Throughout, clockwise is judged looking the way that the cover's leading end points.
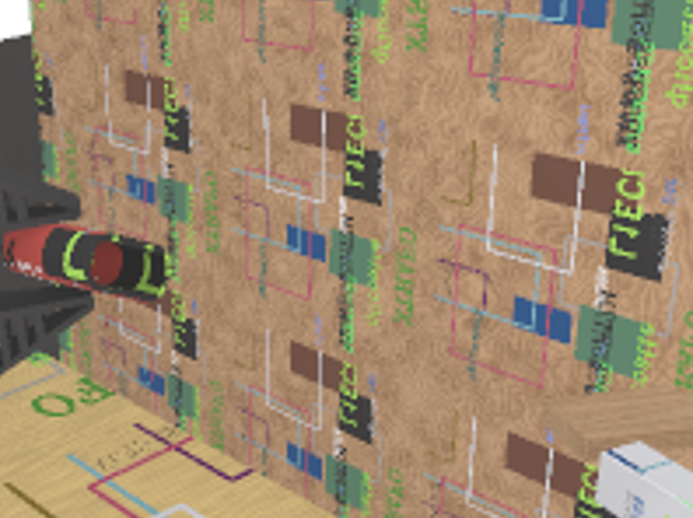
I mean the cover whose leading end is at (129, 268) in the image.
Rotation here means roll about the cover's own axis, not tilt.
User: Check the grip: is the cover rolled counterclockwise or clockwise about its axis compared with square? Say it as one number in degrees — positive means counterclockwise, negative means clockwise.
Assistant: 27
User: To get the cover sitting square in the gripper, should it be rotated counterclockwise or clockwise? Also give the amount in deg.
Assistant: Clockwise, 27°
